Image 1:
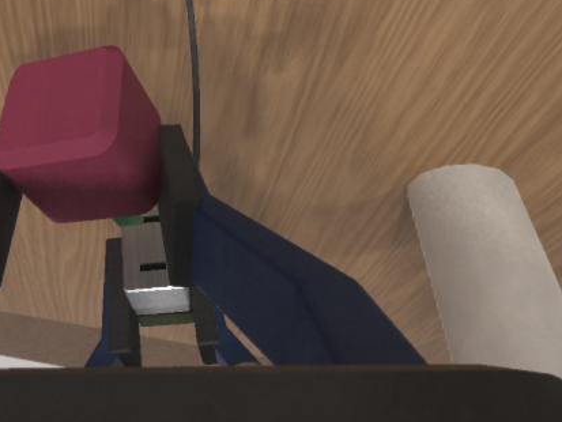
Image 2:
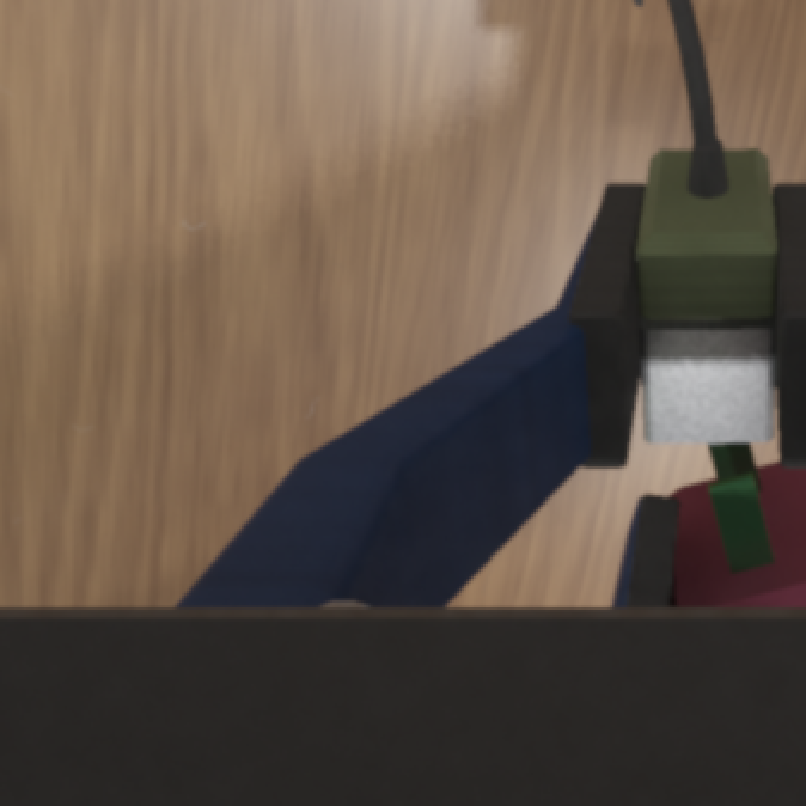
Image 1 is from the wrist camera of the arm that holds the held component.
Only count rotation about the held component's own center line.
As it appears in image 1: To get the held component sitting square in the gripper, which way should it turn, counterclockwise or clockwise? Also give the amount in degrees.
counterclockwise, 6°
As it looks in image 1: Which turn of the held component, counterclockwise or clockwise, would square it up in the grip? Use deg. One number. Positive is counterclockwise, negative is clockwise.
+6
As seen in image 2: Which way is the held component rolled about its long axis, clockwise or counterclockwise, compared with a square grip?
counterclockwise
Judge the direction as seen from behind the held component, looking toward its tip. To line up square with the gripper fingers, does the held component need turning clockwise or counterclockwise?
counterclockwise
